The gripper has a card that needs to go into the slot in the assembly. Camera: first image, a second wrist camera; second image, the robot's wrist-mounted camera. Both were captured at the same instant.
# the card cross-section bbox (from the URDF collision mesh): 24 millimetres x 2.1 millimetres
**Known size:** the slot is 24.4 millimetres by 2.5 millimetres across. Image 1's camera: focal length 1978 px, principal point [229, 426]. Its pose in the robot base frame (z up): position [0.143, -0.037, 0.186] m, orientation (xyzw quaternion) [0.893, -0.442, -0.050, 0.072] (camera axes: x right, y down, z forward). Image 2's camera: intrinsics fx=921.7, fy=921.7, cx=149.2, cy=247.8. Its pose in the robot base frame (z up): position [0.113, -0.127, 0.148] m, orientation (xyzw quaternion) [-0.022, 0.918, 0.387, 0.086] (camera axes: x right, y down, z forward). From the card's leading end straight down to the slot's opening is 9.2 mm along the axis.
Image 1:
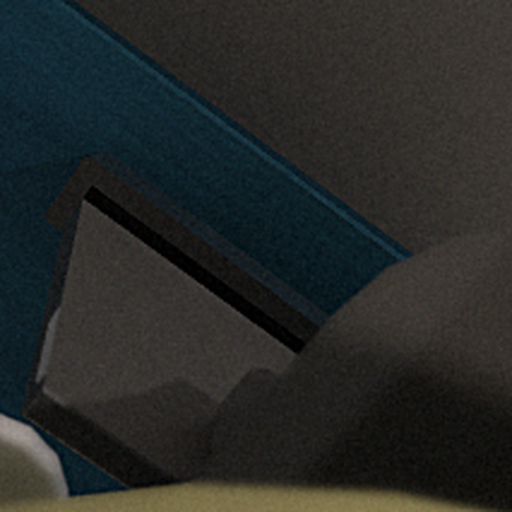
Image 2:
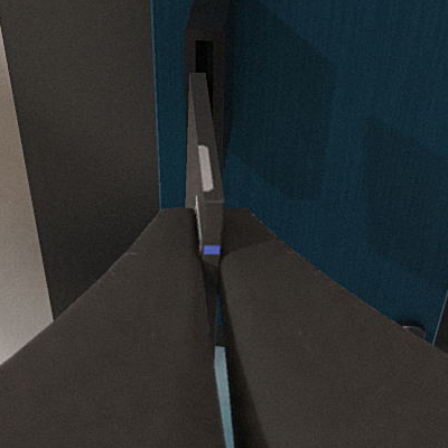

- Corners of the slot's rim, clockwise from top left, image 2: [195, 40], [213, 41], [212, 174], [196, 173]
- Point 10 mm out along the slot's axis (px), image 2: [194, 154]
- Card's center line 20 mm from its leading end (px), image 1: [210, 431]
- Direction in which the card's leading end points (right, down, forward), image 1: [0.00, -0.42, 0.91]
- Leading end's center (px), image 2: [194, 150]
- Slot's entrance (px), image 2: [204, 111]
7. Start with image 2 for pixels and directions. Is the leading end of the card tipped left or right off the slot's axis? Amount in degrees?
Left, 9.3 deg
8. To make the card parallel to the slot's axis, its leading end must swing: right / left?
Right
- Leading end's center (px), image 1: [213, 310]
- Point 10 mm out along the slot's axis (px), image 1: [210, 312]
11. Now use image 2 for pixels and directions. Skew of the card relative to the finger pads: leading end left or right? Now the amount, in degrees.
0.0 deg
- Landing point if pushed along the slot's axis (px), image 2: [203, 111]
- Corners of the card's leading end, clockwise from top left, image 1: [83, 197], [355, 395], [336, 417], [65, 220]
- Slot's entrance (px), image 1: [215, 297]
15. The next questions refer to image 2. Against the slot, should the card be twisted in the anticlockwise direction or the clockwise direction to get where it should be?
anticlockwise
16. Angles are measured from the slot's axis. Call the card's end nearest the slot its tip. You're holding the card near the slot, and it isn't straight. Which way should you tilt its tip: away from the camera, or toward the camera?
toward
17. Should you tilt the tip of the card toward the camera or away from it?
toward
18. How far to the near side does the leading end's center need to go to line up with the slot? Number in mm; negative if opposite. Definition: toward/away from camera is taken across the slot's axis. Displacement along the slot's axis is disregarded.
0
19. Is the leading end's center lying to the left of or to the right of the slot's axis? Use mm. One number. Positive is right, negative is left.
0
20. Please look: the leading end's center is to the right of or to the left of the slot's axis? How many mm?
0 mm
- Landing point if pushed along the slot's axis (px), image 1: [217, 295]
